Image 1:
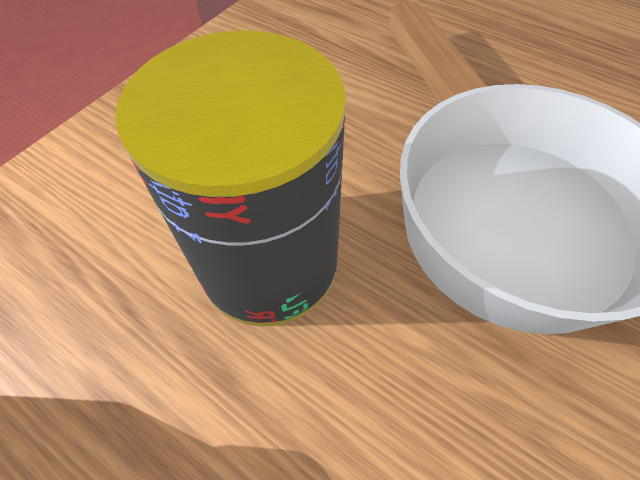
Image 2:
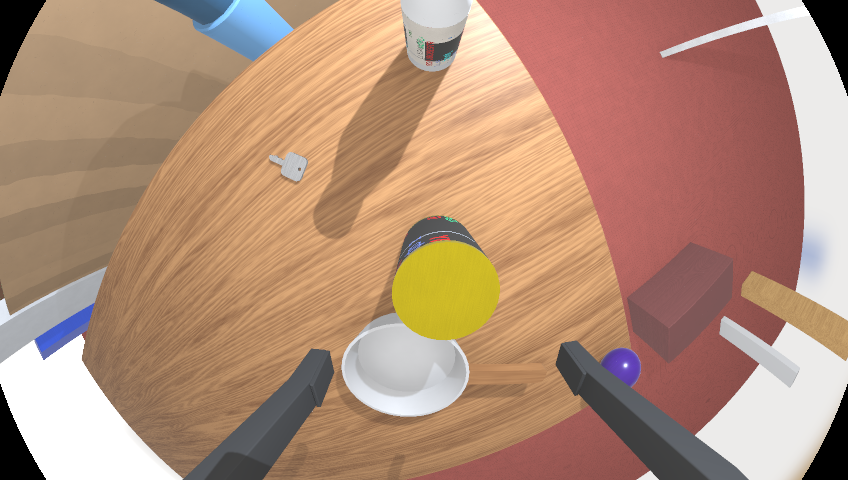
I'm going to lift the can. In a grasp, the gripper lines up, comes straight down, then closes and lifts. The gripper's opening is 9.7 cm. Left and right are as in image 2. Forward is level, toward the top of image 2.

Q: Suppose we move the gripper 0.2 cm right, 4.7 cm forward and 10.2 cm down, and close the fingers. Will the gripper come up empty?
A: Yes.
